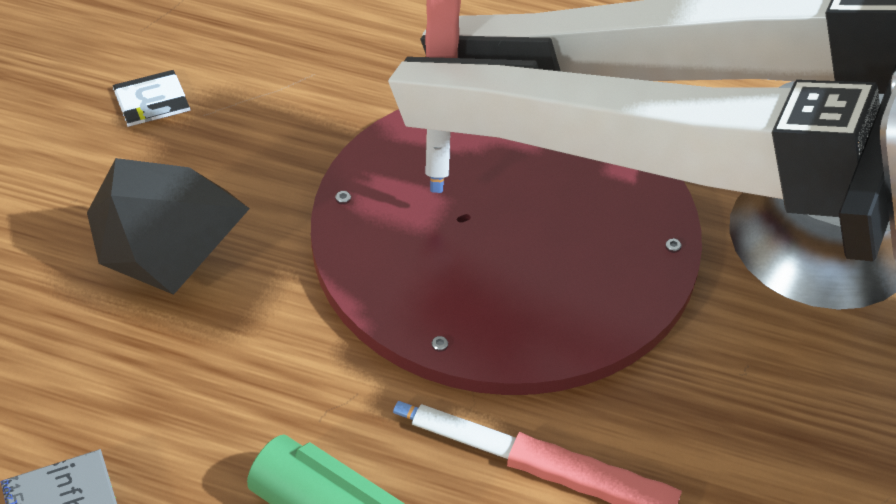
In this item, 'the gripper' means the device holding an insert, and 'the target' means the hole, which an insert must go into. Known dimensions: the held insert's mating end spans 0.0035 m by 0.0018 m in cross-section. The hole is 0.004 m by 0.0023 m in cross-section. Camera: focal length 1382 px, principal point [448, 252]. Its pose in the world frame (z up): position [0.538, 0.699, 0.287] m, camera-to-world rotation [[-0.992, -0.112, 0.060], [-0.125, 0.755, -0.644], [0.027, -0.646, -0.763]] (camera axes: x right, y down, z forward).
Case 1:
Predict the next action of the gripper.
Swing the insert's back end 8° towards the camera, pivoting on its lower end. Twist it 32° counterclockwise, as seen from its back end. Move the insert 7.7 mm right and 1.4 mm towards the camera. Then push it straight in.
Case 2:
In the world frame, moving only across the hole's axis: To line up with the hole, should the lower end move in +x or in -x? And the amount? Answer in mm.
7.8 mm -x
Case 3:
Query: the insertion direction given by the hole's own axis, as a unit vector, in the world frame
[0.00, 0.00, -1.00]
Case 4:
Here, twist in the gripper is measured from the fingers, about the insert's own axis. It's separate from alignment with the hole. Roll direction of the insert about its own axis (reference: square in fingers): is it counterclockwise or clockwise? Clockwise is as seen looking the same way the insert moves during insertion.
Counterclockwise
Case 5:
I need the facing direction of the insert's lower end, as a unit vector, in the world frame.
[-0.01, 0.14, -0.99]
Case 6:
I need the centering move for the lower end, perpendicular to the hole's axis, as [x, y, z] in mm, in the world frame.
[-7.8, 0.6, 0.0]
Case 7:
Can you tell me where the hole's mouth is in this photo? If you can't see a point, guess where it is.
[463, 218]
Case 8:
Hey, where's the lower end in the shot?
[436, 190]
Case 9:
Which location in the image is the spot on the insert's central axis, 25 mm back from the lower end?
[439, 114]
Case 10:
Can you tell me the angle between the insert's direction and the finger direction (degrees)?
73
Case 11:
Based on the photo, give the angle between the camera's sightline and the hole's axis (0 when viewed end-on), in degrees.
42
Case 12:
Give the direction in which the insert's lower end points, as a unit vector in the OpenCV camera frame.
[-0.04, 0.75, 0.67]
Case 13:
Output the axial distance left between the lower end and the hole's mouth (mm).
9.2
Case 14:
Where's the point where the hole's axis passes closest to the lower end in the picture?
[464, 195]
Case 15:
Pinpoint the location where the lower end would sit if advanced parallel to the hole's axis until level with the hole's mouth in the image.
[435, 213]
